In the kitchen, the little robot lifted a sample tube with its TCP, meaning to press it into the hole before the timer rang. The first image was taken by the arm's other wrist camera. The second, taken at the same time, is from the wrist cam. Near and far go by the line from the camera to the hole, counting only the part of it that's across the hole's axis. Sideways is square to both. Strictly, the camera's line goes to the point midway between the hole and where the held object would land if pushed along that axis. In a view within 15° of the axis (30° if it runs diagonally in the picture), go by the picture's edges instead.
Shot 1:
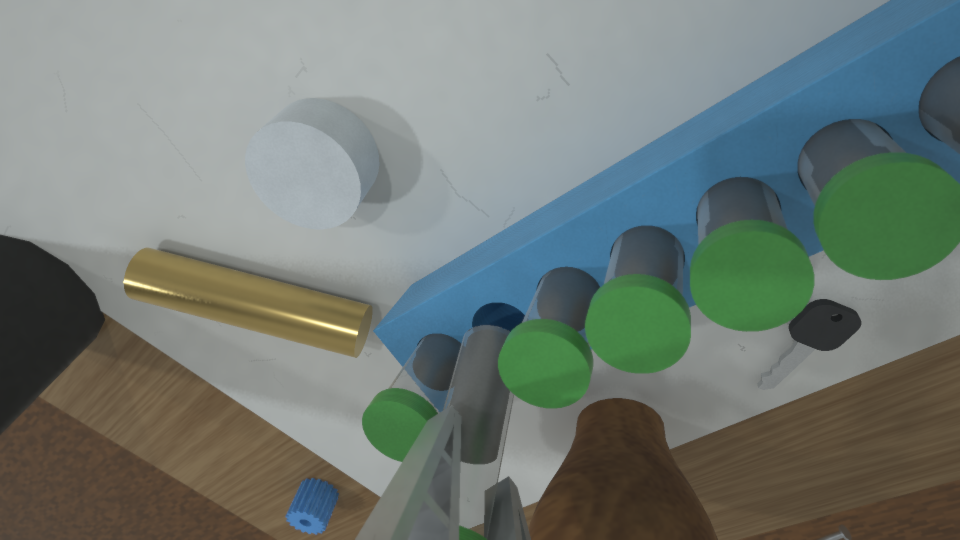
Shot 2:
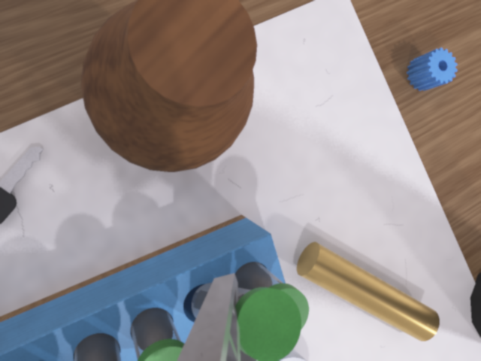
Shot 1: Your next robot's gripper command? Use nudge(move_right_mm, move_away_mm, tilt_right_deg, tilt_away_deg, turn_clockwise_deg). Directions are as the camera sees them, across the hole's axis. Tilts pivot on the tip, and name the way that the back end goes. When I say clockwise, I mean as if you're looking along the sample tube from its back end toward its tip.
nudge(0.6, -3.0, -11, -15, 0)
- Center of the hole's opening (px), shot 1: (501, 329)
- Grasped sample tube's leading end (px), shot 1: (493, 342)
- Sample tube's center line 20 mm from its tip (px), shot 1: (481, 392)
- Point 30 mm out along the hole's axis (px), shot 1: (475, 382)
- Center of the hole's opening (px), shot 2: (203, 303)
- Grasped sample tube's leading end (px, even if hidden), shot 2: (210, 303)
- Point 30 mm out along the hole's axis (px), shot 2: (221, 331)
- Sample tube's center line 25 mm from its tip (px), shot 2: (226, 309)
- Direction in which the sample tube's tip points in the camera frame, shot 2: [-0.35, 0.17, 0.92]
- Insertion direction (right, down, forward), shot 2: [-0.35, -0.15, 0.92]
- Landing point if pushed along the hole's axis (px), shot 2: (208, 299)
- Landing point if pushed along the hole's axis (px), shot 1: (497, 334)
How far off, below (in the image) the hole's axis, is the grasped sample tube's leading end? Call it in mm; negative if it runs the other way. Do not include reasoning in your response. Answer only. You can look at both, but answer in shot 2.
-2
